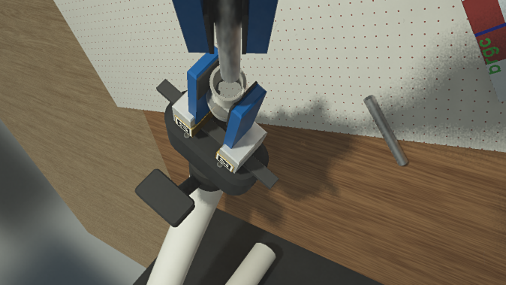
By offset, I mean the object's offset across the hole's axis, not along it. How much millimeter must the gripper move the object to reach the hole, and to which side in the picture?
1.1 mm to the left
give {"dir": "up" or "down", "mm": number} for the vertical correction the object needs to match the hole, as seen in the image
{"dir": "down", "mm": 2.0}
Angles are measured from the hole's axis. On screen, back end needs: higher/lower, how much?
Lower, 8°
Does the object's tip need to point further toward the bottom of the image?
No
